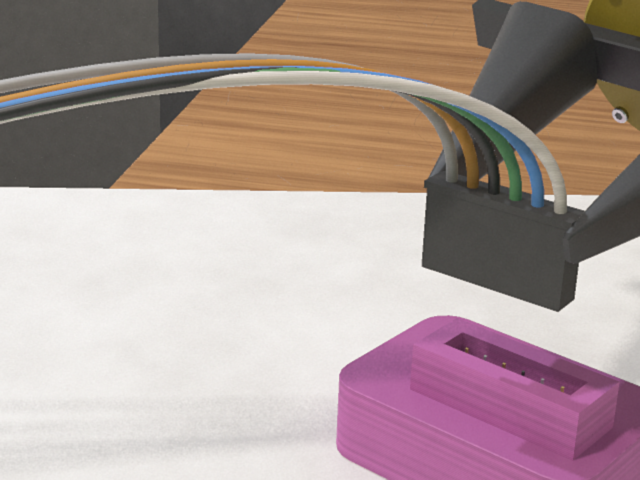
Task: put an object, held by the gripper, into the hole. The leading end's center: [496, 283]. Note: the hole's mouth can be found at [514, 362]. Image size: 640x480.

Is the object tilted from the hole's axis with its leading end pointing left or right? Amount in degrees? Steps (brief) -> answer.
Leading end at [496, 283]
20 mm back along its center line: [503, 210]
If it were straight, that would be at [503, 210]
The difference has a component of 0.0 px left
At about 4.14 px/mm, that's 0.0 / 4.14 = 0.0 mm
Its top leans asin(0.0 / 20) = 0° that way
Answer: 0°

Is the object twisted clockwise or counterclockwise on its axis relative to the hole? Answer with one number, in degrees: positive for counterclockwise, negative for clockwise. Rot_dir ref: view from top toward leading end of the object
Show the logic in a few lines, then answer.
Across its leading end, its midline runs from [430, 261] to [566, 306]
Matched to the hole, that would run from [432, 260] to [564, 308]
So it's rolled about 4° counterclockwise
Answer: 4

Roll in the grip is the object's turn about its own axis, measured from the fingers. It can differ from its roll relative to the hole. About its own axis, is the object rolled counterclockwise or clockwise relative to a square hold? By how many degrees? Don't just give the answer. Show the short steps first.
Across its leading end, its midline runs from [430, 261] to [566, 306]
Square in the fingers, that would run from [436, 258] to [560, 310]
So it's rolled about 8° counterclockwise
Answer: 8° counterclockwise

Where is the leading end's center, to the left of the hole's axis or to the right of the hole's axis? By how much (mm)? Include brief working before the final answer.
Leading end at [496, 283], hole at [514, 362]
Gap along the axis ≈ 28.8 mm
Pushed straight in, it lands at [486, 383]
Its miss has a component of 25.5 px left
Scale that way ≈ 3.85 px/mm
Offset = 25.5 / 3.85 = 6.6 mm
Answer: 6.6 mm left

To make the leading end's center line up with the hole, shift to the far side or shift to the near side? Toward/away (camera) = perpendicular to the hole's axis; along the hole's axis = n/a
Far side

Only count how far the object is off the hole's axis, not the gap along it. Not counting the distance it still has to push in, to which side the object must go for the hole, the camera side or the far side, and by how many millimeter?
To the far side, 12.5 mm.
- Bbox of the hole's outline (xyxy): [443, 332, 588, 395]
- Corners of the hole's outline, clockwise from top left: [443, 343], [462, 332], [588, 382], [570, 395]
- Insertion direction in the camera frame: [-0.03, 0.91, 0.42]
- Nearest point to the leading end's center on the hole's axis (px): [524, 265]
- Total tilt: 0°
